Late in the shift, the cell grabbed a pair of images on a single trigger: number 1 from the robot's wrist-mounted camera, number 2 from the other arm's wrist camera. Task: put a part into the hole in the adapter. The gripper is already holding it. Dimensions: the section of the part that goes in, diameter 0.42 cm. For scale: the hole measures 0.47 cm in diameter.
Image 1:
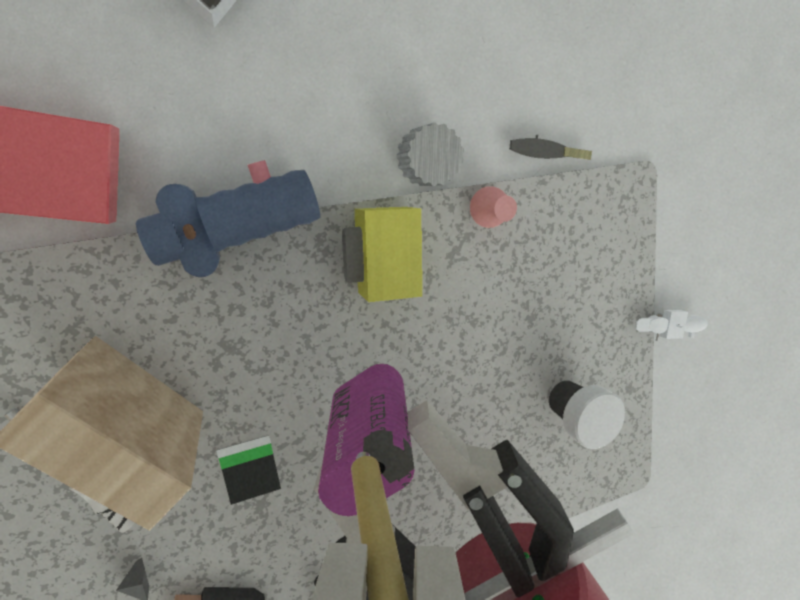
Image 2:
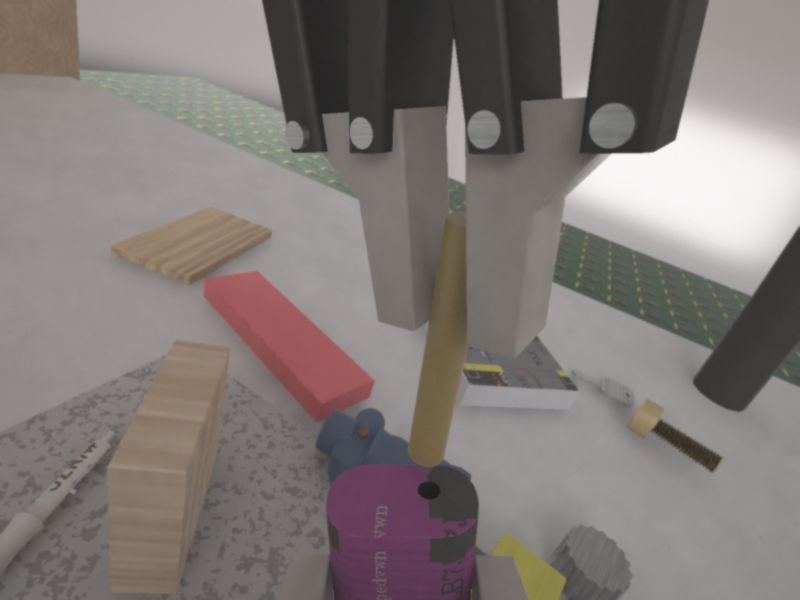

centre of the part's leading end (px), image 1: (363, 457)
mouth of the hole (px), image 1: (377, 468)
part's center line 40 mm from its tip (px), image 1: (384, 575)
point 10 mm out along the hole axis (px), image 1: (377, 492)
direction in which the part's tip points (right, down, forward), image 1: [-0.20, -0.30, 0.94]
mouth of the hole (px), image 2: (429, 490)
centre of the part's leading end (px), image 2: (423, 466)
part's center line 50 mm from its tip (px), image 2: (462, 260)
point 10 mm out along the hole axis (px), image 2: (430, 452)
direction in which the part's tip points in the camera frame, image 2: [-0.11, 0.88, 0.46]
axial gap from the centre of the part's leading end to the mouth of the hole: 0 mm
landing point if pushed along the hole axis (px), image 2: (423, 468)
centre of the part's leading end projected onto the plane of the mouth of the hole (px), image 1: (363, 456)
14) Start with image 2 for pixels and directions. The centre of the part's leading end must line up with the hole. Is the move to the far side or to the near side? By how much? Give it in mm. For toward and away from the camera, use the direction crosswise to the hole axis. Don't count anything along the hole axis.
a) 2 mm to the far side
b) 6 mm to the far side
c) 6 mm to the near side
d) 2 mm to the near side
c
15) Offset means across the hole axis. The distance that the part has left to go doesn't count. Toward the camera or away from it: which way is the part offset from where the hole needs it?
Away
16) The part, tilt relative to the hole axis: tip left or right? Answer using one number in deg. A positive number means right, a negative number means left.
-7
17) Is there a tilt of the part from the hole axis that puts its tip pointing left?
yes
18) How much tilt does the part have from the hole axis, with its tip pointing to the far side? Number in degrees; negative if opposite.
4
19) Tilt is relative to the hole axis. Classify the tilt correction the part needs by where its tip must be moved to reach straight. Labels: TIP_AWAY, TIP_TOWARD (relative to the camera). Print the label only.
TIP_TOWARD
